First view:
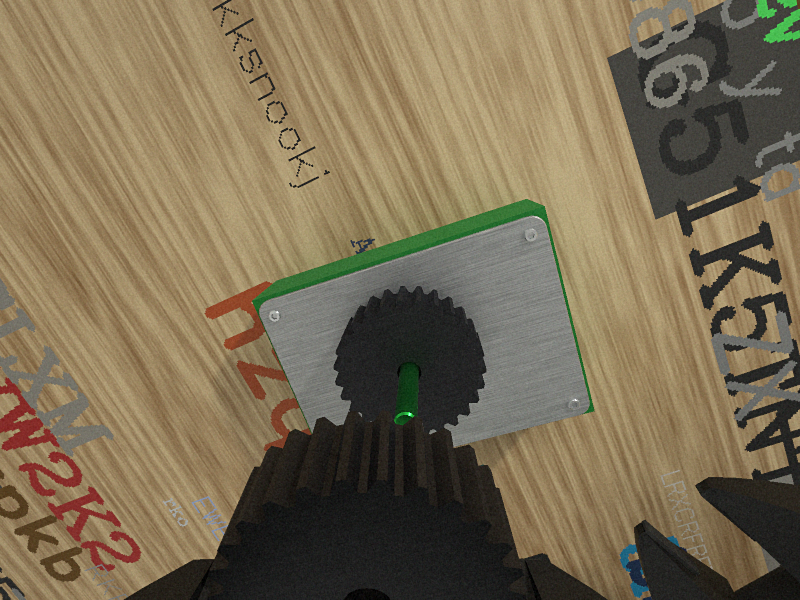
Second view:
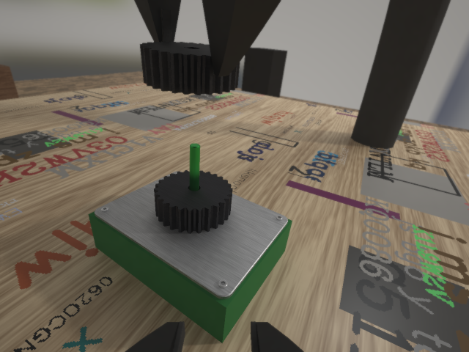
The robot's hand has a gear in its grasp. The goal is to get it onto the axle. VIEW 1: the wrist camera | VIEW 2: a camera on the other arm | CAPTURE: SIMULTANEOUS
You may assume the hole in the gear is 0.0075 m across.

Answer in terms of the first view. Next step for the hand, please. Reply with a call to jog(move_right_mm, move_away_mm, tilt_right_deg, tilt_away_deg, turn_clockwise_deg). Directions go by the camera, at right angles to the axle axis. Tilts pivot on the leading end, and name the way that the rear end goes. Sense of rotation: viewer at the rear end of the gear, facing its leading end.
jog(4.5, -0.1, -3, -2, 0)

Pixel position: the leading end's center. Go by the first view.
(373, 521)

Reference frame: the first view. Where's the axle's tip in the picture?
(405, 423)

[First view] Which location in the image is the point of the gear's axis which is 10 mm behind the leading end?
(369, 571)

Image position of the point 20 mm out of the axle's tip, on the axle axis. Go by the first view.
(401, 477)

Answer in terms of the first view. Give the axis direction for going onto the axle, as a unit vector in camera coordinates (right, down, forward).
[0.05, -0.30, 0.95]

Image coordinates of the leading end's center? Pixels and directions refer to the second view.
(192, 82)

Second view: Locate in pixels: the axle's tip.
(195, 144)

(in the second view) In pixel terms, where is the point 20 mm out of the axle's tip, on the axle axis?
(195, 109)

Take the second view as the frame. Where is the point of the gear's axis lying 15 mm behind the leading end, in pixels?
(191, 49)

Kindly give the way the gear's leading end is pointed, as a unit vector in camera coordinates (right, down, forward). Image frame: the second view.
[-0.08, 0.84, 0.53]

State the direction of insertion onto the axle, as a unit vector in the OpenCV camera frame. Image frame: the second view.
[-0.09, 0.88, 0.47]

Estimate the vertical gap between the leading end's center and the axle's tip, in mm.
32.6 mm

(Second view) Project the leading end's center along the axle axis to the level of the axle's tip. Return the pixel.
(191, 142)

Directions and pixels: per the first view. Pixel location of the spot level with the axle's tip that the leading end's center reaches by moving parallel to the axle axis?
(387, 421)
